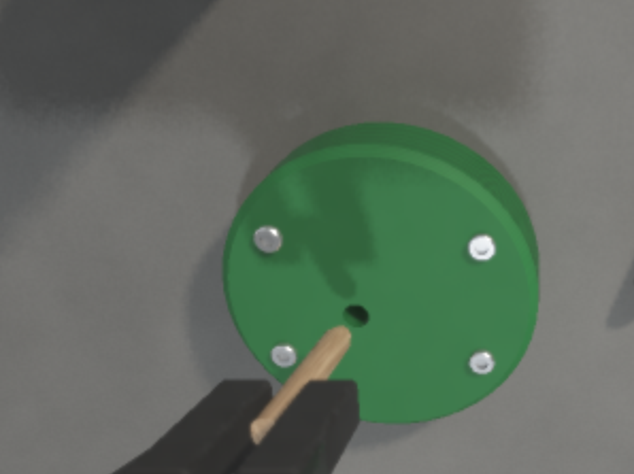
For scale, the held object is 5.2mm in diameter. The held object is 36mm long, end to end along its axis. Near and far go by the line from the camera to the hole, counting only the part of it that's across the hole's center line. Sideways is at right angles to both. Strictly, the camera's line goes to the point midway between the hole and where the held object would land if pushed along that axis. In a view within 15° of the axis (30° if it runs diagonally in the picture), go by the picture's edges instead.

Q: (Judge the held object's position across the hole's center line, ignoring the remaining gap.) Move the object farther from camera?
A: Yes
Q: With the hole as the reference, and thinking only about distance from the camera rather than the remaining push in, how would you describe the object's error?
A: Closer to the camera than the target
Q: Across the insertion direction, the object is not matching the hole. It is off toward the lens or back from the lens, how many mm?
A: Toward the lens, 2.1 mm.
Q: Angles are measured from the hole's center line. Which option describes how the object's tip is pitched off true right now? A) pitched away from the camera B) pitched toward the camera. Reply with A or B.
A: A
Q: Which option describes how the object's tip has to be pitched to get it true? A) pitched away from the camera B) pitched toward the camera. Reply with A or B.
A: B
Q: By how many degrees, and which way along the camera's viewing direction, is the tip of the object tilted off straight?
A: 4° away from the camera
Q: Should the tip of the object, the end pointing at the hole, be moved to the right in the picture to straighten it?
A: No
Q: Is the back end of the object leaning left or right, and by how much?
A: Left, 6°
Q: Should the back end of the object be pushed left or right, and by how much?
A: Right, 6°
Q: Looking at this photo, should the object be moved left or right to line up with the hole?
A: It should be moved right.
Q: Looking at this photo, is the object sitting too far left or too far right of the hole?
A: It's sitting too far left.
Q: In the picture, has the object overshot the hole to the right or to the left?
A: It has overshot to the left.
